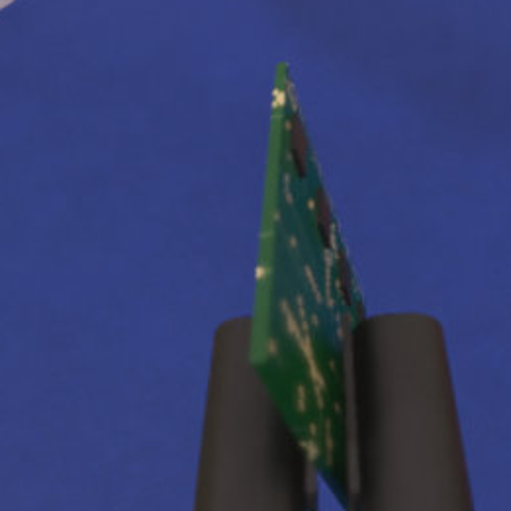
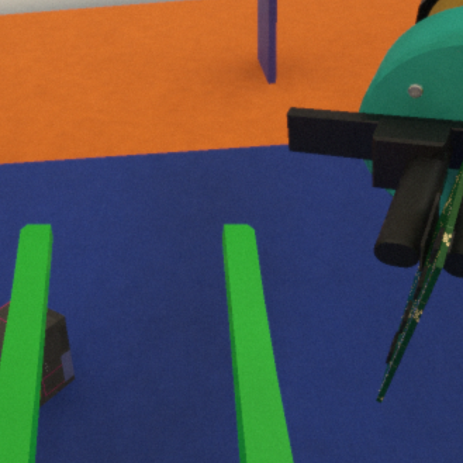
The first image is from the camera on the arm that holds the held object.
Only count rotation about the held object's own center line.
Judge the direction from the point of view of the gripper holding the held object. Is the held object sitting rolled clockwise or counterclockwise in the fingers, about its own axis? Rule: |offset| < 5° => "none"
Counterclockwise
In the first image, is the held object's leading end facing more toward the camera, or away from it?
Away
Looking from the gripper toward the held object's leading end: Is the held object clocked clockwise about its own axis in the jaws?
No
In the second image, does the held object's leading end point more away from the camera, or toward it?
Toward
